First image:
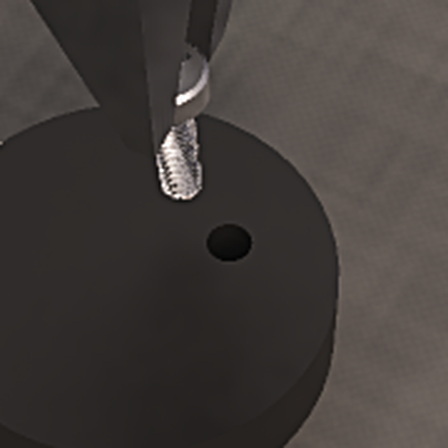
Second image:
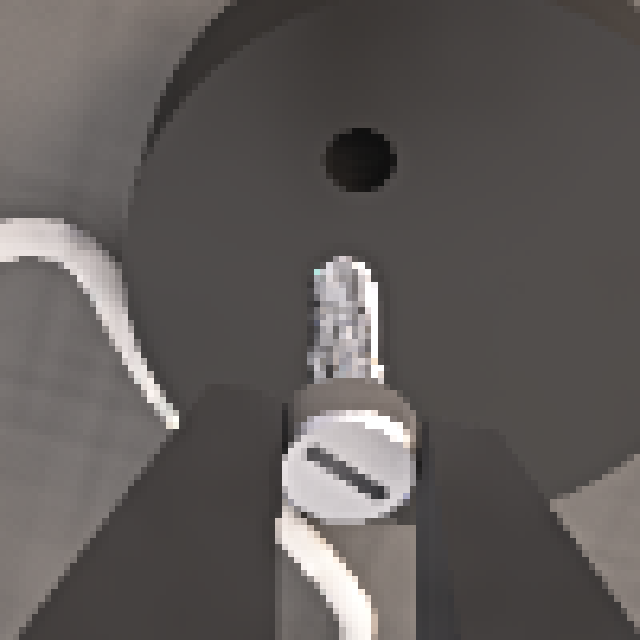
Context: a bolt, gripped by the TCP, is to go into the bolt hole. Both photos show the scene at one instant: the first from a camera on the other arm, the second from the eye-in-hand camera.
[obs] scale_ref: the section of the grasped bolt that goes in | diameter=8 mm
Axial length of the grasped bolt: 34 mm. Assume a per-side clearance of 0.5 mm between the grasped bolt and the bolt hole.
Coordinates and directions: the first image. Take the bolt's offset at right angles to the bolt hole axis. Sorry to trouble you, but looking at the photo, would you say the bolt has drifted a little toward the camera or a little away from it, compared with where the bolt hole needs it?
away
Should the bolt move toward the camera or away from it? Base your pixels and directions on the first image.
toward
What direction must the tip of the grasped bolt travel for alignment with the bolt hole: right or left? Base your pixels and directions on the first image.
Right
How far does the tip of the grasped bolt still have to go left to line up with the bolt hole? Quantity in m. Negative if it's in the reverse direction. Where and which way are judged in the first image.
-0.009
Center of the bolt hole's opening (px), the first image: (229, 242)
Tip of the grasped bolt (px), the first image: (182, 184)
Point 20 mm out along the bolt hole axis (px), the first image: (228, 182)
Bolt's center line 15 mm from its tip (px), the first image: (174, 136)
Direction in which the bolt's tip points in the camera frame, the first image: [0.03, 0.48, 0.87]
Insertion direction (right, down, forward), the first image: [-0.03, 0.49, 0.87]
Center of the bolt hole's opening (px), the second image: (360, 161)
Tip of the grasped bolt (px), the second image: (342, 284)
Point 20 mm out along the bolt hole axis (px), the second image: (361, 240)
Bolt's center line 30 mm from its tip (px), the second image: (346, 447)
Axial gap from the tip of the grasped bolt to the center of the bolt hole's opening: 0.014 m
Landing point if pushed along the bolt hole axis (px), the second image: (342, 227)
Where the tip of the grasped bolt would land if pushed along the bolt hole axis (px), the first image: (184, 226)
